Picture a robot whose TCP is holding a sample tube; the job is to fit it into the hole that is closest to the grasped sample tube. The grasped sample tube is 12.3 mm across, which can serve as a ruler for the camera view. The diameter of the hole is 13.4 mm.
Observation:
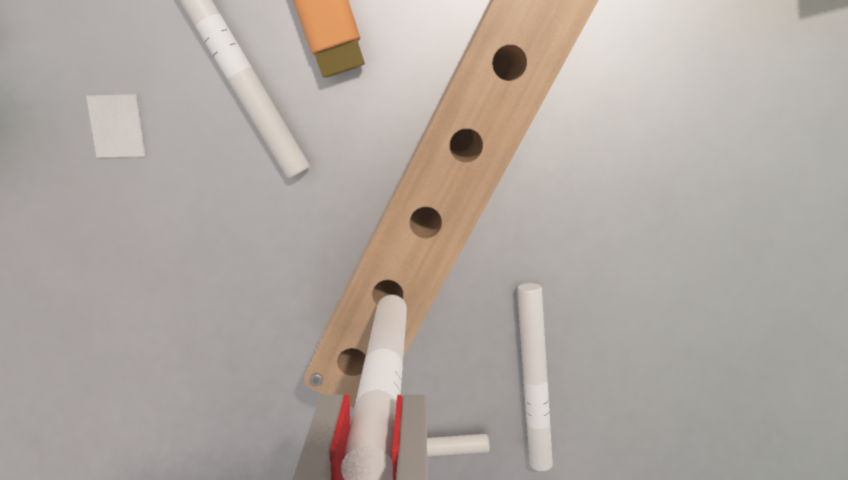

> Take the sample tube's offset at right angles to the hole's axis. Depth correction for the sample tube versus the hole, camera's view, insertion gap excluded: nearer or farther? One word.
nearer

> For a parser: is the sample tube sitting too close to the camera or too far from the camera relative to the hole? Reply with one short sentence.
It is too far from the camera.
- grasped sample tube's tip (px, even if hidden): (392, 308)
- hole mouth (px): (387, 294)
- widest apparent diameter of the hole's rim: 32 px
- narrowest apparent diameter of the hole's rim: 30 px
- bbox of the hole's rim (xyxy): [372, 279, 403, 309]
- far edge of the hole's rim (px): (385, 309)
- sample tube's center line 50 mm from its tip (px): (383, 364)
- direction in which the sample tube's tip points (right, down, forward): [0.00, -0.25, 0.97]
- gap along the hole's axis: 7.5 mm
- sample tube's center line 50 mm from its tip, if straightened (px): (383, 364)
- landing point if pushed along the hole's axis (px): (393, 301)
